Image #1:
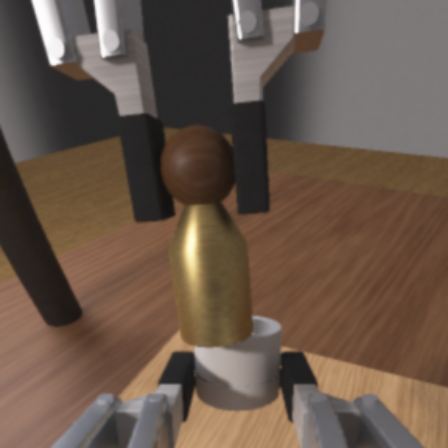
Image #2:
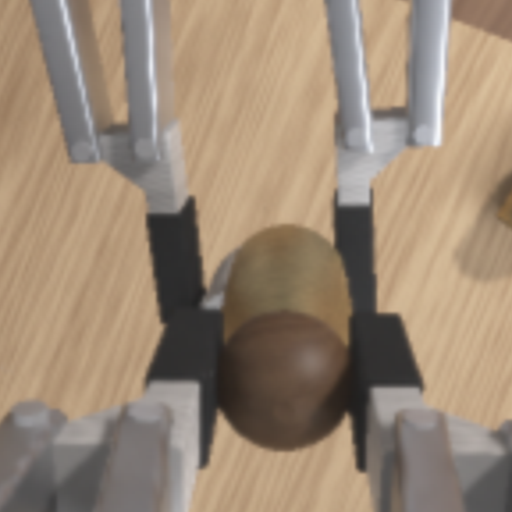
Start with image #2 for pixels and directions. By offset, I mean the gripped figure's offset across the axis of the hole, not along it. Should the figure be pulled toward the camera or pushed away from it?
pushed
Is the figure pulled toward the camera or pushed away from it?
pulled
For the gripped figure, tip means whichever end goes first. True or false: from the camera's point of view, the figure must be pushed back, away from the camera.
True
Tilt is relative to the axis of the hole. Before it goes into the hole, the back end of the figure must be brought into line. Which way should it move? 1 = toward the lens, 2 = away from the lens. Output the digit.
2
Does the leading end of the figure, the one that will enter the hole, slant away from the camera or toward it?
away
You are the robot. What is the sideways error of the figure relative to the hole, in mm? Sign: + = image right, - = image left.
+2 mm
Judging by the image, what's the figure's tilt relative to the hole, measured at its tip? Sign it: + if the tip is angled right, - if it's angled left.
-3°
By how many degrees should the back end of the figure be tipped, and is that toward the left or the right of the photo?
3°, toward the left.
